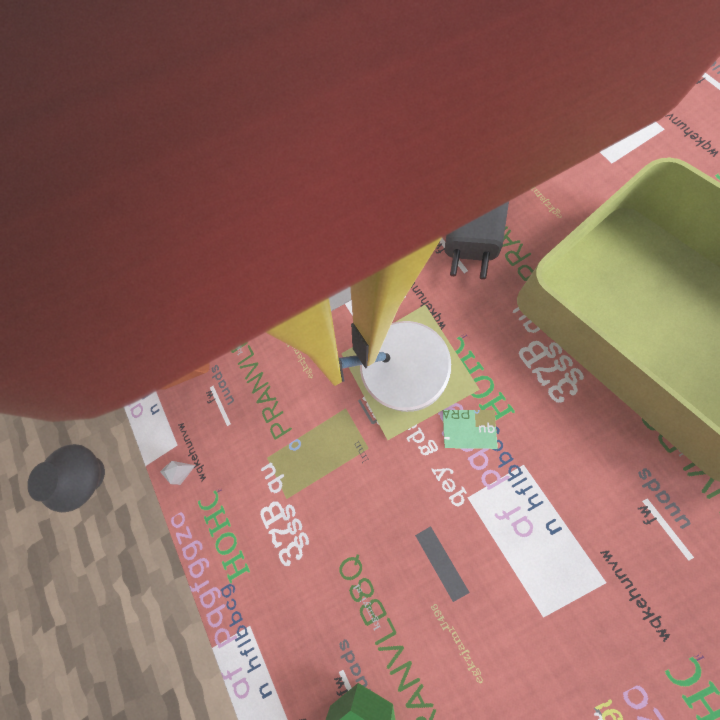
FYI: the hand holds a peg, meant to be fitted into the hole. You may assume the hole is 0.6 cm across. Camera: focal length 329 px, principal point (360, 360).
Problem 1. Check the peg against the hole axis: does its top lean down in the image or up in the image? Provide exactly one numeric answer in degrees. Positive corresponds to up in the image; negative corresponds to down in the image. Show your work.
Tip at (382, 356)
30 mm back along its center line: (354, 360)
If it were straight, that would be at (374, 344)
The difference has a component of 14.3 px down in the image
At about 1.92 px/mm, that's 14.3 / 1.92 = 7.4 mm
Its top leans asin(7.4 / 30) = 14° that way, so its tip points up in the image
So: -14

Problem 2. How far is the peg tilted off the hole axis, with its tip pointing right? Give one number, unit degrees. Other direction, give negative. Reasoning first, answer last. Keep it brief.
Tip at (382, 356)
30 mm back along its center line: (354, 360)
If it were straight, that would be at (374, 344)
The difference has a component of 20.8 px left
At about 1.93 px/mm, that's 20.8 / 1.93 = 10.8 mm
Its top leans asin(10.8 / 30) = 21° that way, so its tip points right
So: 21
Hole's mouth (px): (385, 357)
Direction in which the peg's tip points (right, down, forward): [0.53, -0.09, 0.84]

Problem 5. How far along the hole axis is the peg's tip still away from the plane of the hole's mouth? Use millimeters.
Unclear from nearly end-on: about 2 to 24 mm. A side view would settle it.
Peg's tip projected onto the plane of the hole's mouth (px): (384, 358)
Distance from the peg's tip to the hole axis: 1.0 mm
